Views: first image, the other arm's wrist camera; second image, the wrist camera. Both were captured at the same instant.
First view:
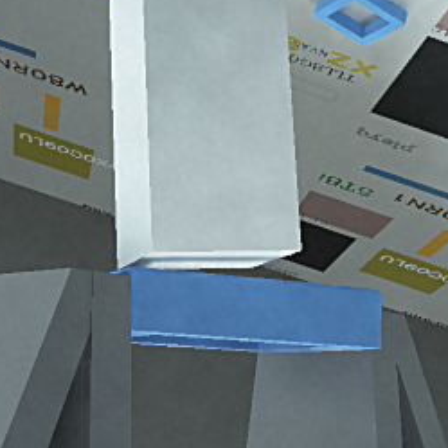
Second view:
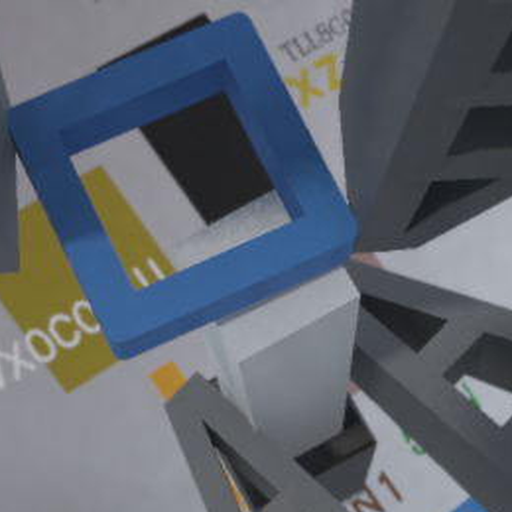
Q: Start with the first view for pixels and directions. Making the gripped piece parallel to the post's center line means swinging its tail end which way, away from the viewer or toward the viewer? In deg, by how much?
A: 1 deg away

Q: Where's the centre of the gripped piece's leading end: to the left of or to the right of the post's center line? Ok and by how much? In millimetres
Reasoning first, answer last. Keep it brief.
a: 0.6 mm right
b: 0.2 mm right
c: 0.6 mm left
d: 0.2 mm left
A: Leading end at [214, 288], post at [205, 260]
Gap along the axis ≈ 1.4 mm
Pushed straight on, it lands at [213, 271]
Its miss has a component of 7.6 px to the right
Scale that way ≈ 12.63 px/mm
Offset = 7.6 / 12.63 = 0.6 mm
So: a

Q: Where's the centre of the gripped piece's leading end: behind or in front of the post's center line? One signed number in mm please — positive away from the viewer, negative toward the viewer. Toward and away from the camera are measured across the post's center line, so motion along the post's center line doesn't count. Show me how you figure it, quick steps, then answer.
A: The first view: leading end at [214, 288], post at [205, 260]
The second view: leading end at [182, 199], post at [265, 270]
Let g be the gap along the axis, d the offset away from the first view's camera, and s the offset to the right in the first view
s ≈ 0.6 mm
In the first view it looks 2.3 mm out along the axis: 0.99 g + 0.11 d = 2.3
In the second view it looks 6.3 mm out along the axis: 0.32 g + 0.73 d - 0.61 s = 6.3
Solving: g = 1.4 mm, d = 8.5 mm
So: 8.5

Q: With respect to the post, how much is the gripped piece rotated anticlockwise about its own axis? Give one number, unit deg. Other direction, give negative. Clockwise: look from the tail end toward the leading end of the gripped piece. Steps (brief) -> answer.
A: Across its leading end, its midline runs from [92, 277] to [327, 297]
Matched to the post, that would run from [91, 277] to [329, 297]
So it's rolled about 3° clockwise
So: -3

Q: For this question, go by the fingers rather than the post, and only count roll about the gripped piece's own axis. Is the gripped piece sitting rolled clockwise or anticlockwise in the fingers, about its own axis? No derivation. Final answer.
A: Anticlockwise
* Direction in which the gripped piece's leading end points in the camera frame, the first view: [0.05, -0.98, 0.22]
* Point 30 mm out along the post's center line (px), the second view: [244, 93]
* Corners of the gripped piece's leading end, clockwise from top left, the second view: [10, 140], [243, 41], [356, 258], [118, 365]
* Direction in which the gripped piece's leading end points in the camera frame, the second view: [-0.02, 0.17, 0.99]
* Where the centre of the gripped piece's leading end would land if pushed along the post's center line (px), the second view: [184, 206]
